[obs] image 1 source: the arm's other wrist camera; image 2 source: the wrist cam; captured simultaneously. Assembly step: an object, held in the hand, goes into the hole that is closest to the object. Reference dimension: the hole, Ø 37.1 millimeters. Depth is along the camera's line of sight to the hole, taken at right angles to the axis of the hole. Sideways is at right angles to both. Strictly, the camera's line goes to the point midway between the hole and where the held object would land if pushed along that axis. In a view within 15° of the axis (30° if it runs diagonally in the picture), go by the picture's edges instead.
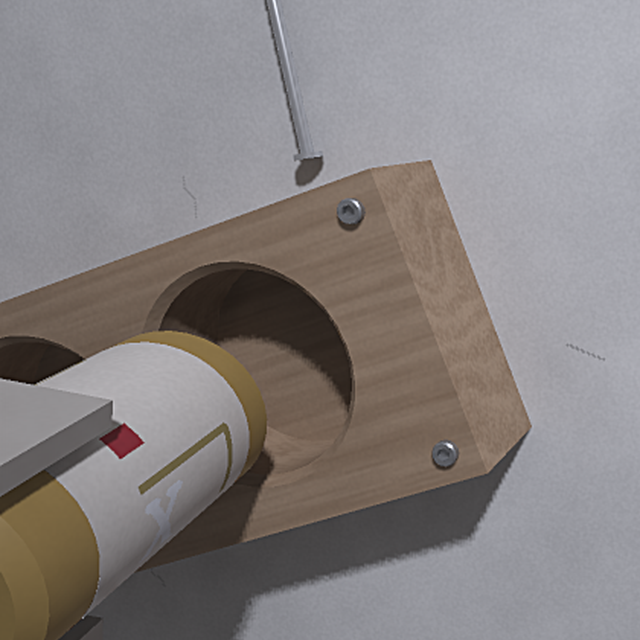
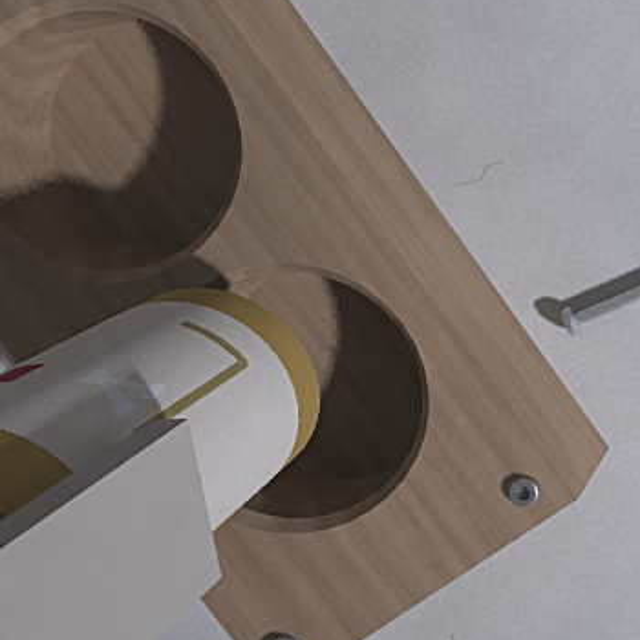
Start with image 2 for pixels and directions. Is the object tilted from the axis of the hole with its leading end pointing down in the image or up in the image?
Up

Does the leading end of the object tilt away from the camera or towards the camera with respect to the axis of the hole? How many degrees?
Towards, 6 degrees

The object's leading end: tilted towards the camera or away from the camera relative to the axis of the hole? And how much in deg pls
Towards, 6 degrees

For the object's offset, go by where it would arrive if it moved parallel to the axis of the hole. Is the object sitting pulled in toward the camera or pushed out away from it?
Pushed out away from the camera, 2.0 mm.

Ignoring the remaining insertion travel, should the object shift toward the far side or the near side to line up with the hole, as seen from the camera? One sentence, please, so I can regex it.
It should shift toward the near side.
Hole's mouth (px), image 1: [245, 376]
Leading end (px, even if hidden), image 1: [187, 407]
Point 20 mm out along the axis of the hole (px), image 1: [147, 421]
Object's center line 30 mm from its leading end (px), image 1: [34, 511]
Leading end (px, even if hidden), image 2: [223, 380]
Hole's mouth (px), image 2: [287, 399]
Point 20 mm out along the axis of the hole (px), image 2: [196, 452]
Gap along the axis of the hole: 6.2 mm
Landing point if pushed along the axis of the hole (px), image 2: [251, 366]
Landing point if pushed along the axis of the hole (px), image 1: [215, 394]

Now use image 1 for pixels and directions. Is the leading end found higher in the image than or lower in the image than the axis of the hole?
Lower

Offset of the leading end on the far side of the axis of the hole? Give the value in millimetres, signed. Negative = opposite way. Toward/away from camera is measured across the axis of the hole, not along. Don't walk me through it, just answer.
6.9
